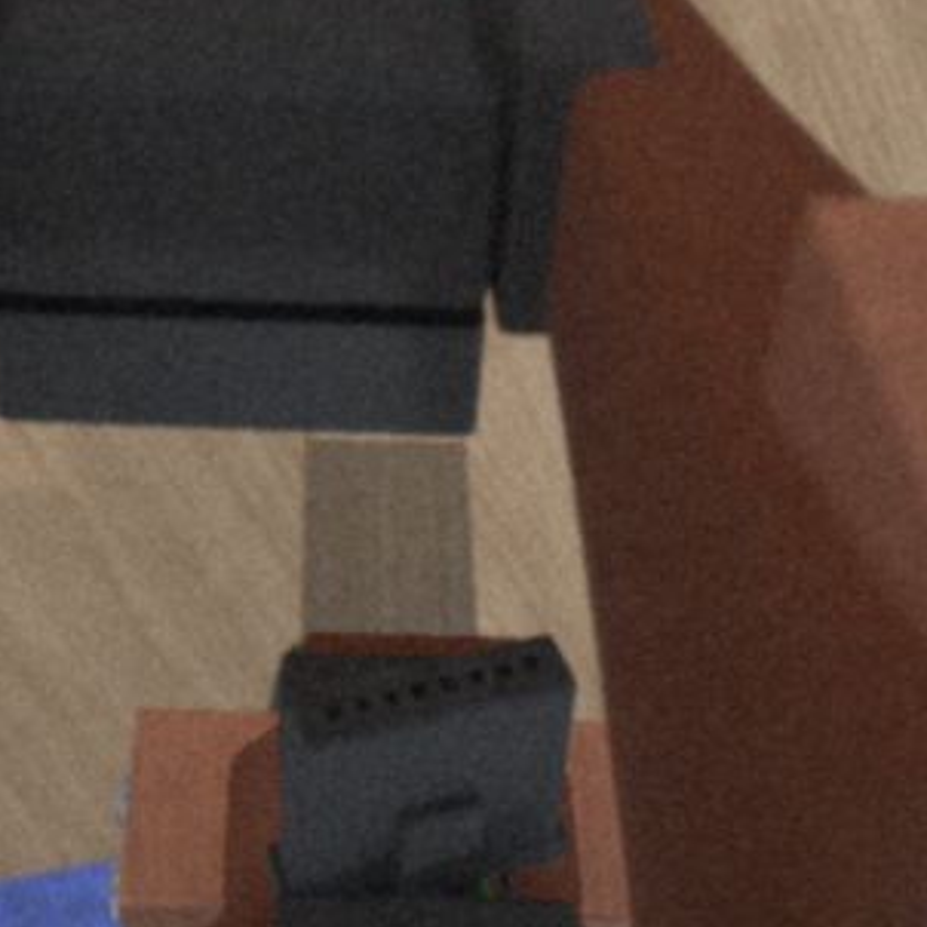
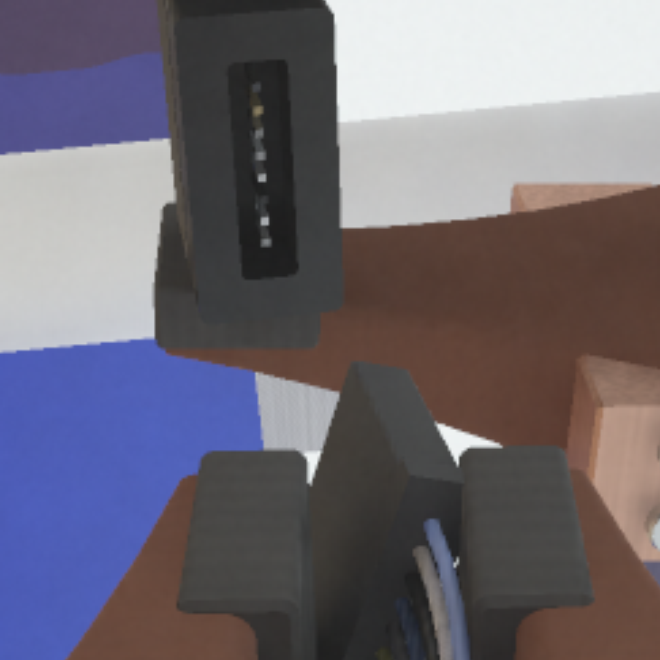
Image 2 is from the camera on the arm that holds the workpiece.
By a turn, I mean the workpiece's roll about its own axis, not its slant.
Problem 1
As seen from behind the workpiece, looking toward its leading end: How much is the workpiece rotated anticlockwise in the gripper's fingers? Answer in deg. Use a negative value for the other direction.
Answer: -18.5
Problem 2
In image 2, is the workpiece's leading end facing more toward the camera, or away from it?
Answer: Away
